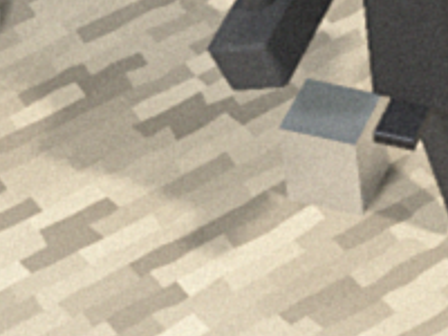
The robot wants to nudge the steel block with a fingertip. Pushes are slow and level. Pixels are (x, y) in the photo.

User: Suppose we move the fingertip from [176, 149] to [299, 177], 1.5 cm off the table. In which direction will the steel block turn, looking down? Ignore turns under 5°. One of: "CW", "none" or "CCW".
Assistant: CCW
